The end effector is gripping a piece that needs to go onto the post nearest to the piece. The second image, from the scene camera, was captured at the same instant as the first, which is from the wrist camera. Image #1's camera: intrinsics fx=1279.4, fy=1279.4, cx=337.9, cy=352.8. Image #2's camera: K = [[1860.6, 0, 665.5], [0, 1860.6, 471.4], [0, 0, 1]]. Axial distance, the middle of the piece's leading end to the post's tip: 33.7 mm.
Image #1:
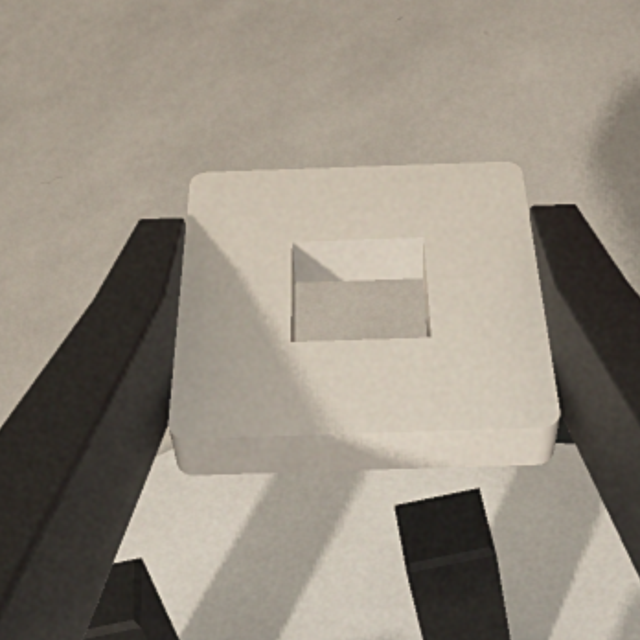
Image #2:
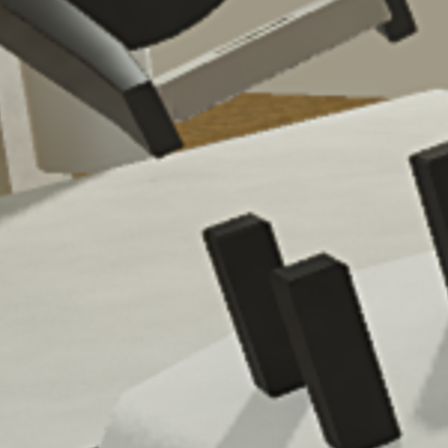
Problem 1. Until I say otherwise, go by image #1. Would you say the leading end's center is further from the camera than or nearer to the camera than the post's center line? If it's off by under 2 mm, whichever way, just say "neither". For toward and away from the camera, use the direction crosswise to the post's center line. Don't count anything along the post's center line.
neither
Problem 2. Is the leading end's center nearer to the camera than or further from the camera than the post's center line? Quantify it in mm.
1.2 mm further
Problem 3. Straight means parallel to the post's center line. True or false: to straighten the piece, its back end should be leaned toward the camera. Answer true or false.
false
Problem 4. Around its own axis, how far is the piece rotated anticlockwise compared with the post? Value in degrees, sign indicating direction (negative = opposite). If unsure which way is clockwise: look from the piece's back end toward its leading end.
-6
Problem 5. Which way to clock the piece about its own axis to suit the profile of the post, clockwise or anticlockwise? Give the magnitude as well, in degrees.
6° anticlockwise
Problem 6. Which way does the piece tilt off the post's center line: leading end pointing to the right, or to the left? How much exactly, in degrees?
8° left
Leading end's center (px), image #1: (360, 328)
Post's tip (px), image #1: (443, 525)
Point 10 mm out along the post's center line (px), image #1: (432, 472)
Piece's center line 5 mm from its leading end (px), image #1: (359, 297)
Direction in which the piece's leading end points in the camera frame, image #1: [0.03, 0.64, 0.77]
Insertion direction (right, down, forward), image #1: [0.19, 0.73, 0.66]
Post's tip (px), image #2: (306, 266)
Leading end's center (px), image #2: (272, 71)
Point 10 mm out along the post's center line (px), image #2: (288, 212)
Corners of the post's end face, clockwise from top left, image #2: (272, 270), (323, 251), (341, 261), (289, 281)
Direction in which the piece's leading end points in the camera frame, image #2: [0.41, 0.85, 0.32]
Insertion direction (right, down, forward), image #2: [0.22, 0.88, 0.42]
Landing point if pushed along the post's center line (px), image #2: (332, 258)
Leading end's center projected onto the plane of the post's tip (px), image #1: (406, 525)
